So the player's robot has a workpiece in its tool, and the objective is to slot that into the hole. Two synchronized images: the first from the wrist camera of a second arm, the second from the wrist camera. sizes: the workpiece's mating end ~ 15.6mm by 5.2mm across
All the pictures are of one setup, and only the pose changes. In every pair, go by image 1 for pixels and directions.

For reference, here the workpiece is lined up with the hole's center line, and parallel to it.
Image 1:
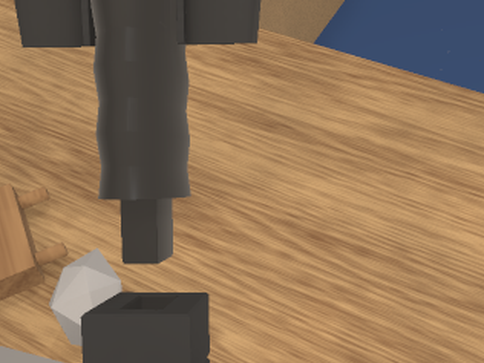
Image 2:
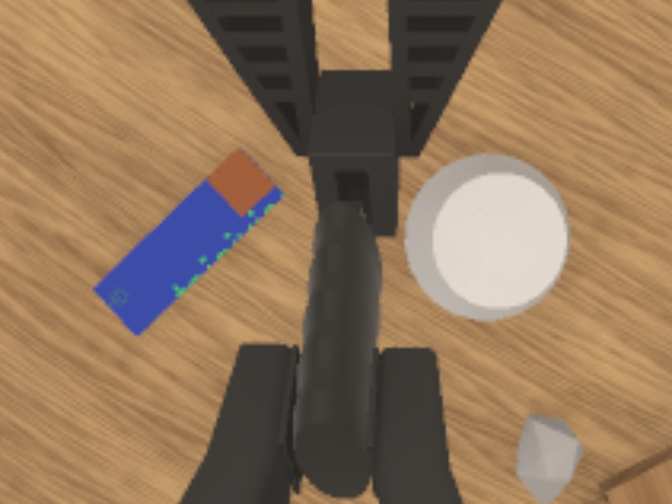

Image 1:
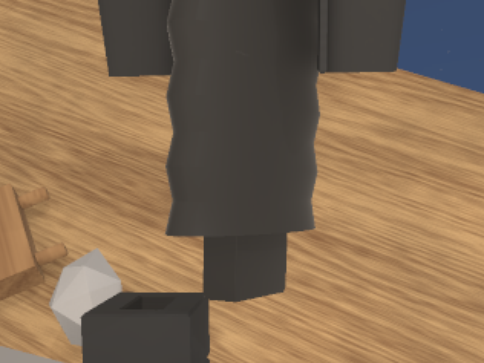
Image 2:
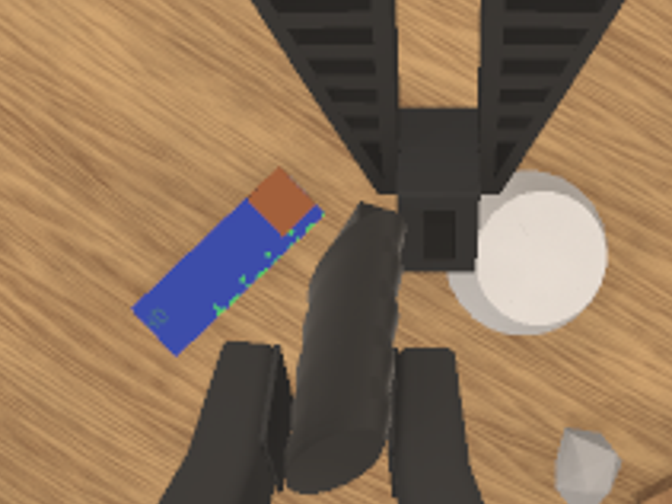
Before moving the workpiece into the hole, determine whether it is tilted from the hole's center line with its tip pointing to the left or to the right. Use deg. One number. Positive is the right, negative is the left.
-2

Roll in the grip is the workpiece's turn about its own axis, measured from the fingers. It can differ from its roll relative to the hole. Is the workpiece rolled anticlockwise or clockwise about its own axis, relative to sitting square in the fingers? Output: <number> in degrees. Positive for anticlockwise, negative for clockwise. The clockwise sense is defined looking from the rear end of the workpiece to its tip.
-25

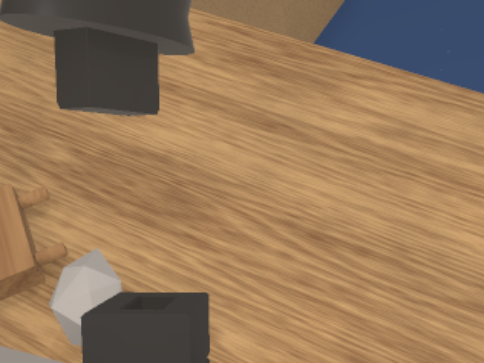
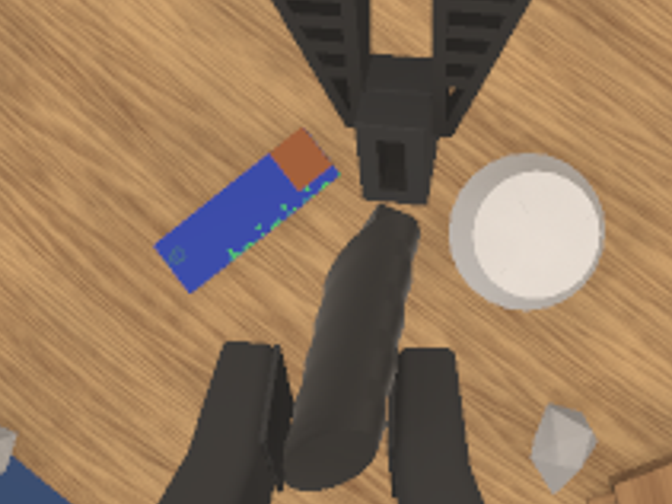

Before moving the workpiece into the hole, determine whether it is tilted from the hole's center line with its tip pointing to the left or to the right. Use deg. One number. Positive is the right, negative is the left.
0

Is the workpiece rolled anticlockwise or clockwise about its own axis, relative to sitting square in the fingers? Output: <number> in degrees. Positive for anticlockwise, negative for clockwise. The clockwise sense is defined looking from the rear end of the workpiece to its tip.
-25

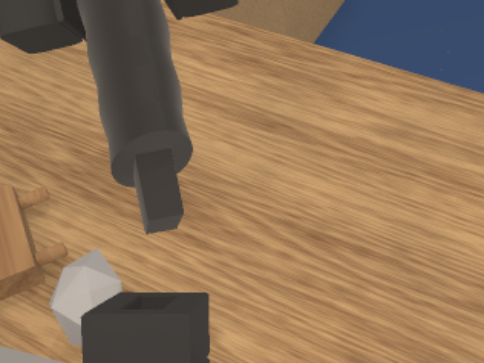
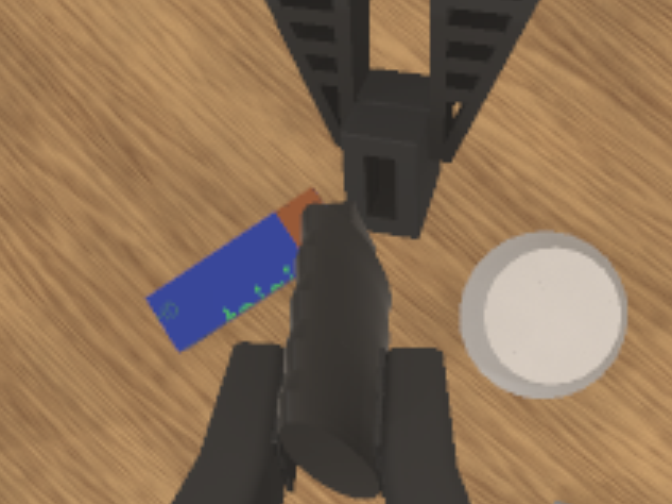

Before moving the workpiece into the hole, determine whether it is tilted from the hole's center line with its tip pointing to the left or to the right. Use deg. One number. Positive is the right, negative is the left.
10

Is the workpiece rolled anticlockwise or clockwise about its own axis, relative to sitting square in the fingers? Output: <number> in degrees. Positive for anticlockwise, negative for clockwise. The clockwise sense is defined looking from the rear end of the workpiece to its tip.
13

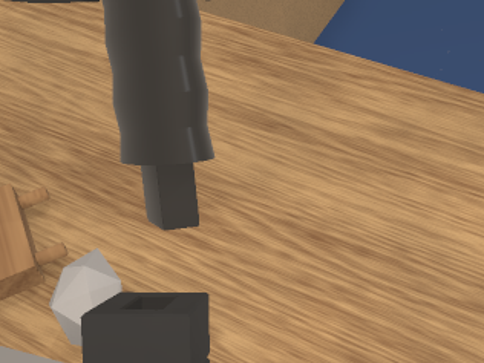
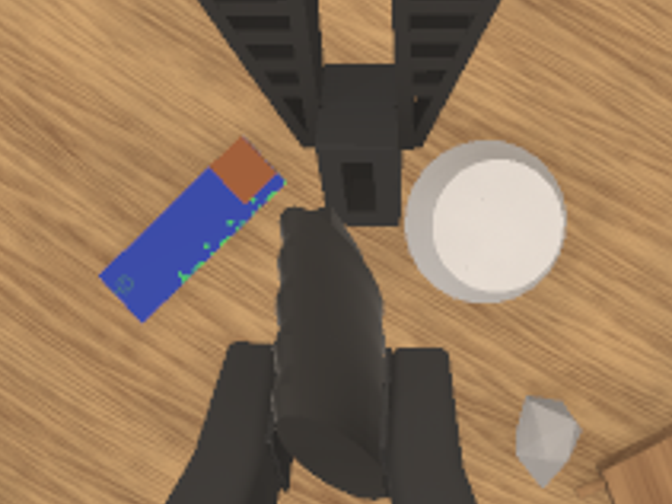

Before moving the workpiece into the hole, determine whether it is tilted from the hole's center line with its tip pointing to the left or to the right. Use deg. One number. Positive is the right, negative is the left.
5

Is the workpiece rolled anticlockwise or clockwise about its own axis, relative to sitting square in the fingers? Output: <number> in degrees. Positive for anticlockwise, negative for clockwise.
18
